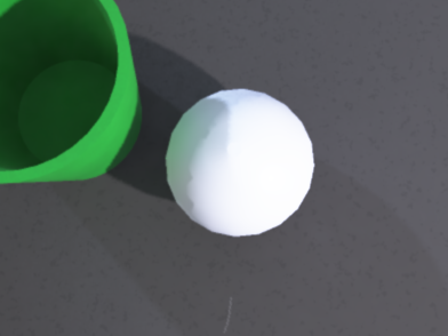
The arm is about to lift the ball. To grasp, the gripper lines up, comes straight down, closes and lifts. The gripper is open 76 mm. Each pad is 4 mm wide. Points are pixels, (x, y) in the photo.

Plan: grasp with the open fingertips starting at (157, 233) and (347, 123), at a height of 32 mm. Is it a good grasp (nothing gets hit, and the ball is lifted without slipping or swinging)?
Yes.
